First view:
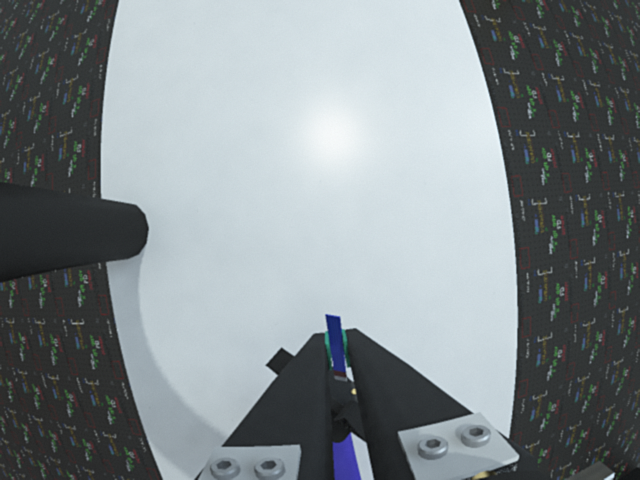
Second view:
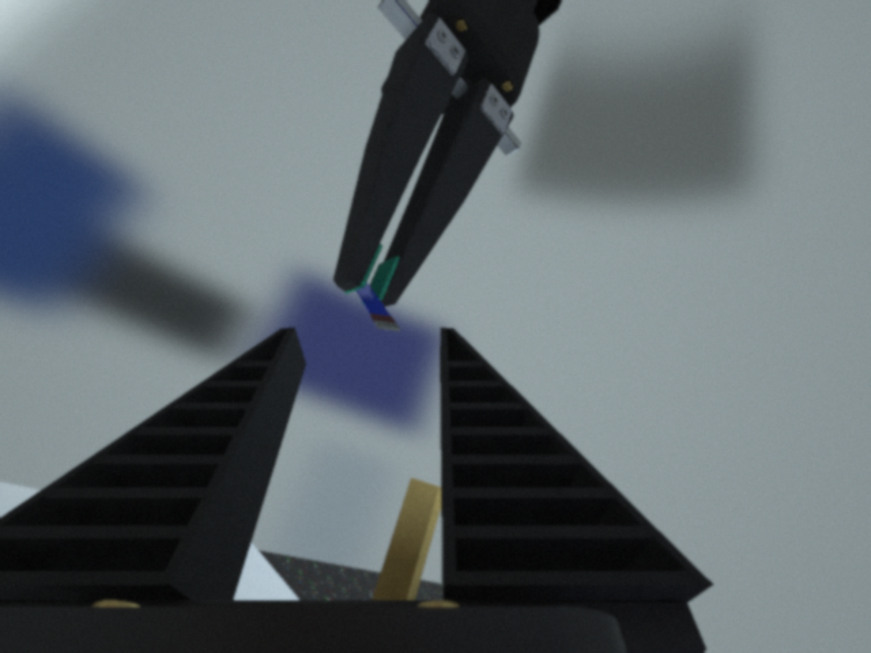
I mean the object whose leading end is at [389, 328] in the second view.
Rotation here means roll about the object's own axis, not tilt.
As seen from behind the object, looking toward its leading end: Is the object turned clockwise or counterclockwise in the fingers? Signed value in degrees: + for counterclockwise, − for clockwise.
-23
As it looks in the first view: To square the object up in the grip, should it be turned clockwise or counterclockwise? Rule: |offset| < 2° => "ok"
Counterclockwise
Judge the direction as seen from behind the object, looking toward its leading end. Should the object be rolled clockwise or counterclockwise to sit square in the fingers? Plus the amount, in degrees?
Counterclockwise, 23°
